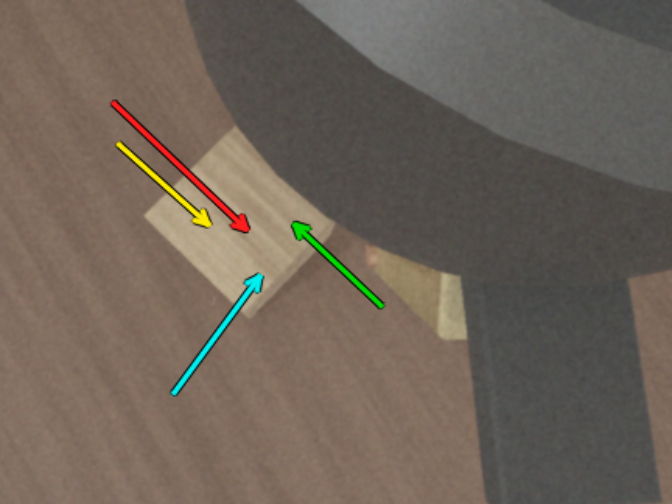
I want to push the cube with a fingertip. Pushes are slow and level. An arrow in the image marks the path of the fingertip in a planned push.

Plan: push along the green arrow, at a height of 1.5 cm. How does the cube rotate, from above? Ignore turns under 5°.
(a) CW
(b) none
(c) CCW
c
